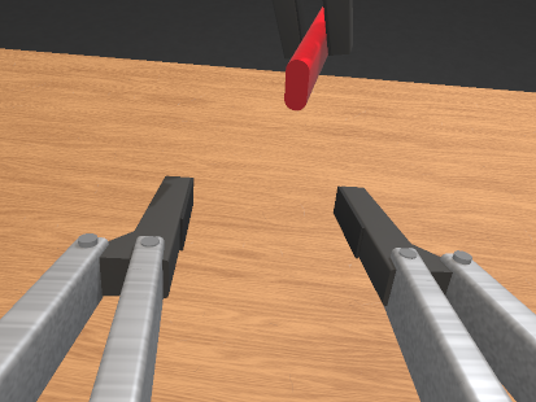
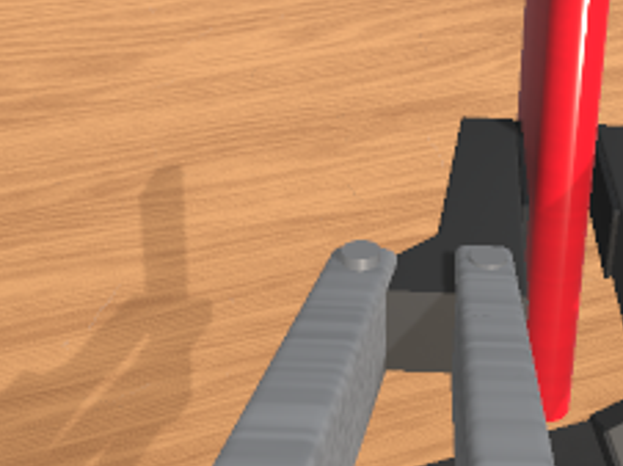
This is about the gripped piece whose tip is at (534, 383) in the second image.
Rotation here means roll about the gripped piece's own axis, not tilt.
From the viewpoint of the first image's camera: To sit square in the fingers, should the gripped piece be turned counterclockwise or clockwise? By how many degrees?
11.8° counterclockwise
